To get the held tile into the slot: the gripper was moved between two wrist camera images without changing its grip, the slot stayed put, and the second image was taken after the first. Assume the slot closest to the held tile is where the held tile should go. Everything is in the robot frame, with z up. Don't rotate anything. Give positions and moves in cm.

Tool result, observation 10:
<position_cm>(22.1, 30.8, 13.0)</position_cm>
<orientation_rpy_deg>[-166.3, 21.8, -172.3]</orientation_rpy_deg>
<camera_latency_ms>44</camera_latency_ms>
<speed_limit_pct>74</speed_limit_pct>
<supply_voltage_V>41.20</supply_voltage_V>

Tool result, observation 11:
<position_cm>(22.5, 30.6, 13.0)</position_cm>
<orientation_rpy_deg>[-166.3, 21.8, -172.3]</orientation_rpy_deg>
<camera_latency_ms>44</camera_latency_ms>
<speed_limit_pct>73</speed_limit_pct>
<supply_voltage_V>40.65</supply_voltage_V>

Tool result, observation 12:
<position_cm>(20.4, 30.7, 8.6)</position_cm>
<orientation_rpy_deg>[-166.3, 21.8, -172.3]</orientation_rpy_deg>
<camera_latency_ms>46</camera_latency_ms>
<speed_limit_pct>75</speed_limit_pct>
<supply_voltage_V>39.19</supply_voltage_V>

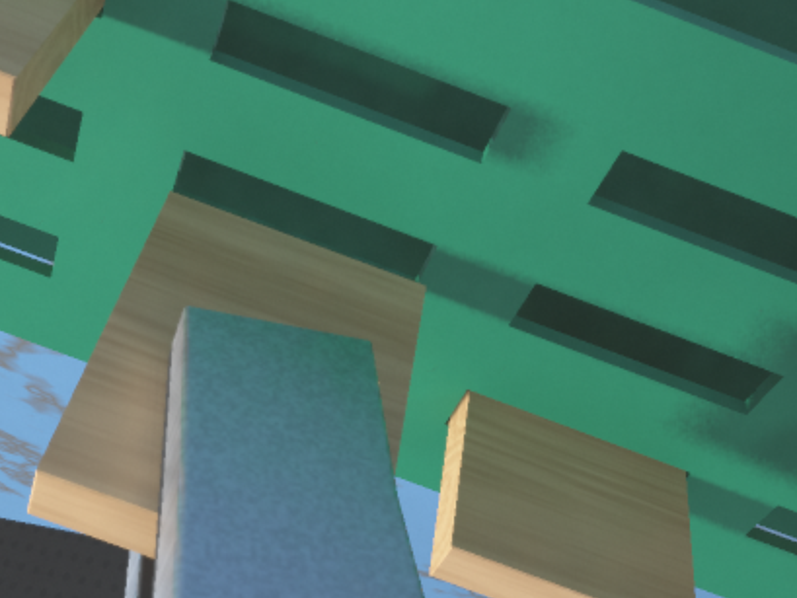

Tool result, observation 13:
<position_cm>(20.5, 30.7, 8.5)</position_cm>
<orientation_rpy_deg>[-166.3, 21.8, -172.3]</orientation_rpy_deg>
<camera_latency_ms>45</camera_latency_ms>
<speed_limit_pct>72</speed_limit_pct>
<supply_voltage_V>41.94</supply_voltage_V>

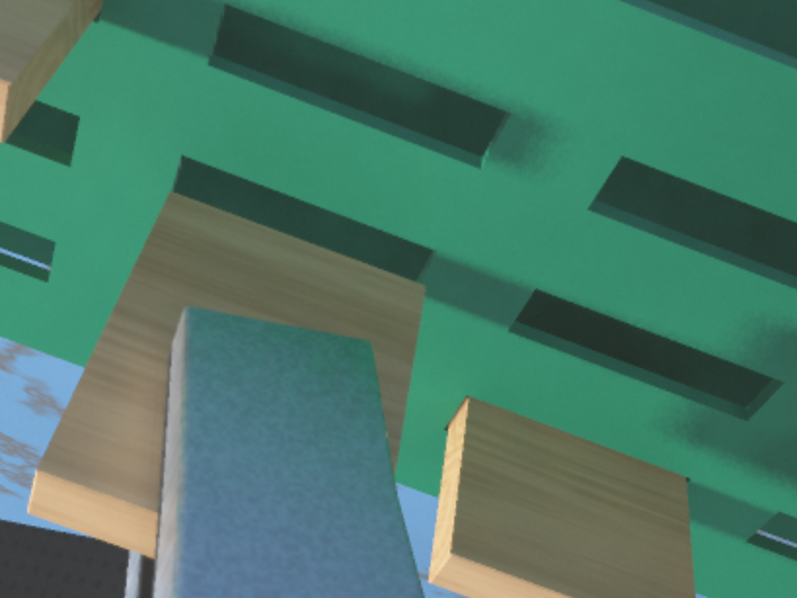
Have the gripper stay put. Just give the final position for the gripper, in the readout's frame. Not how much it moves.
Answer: (20.5, 30.7, 8.5)
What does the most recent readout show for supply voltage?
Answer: 41.94 V
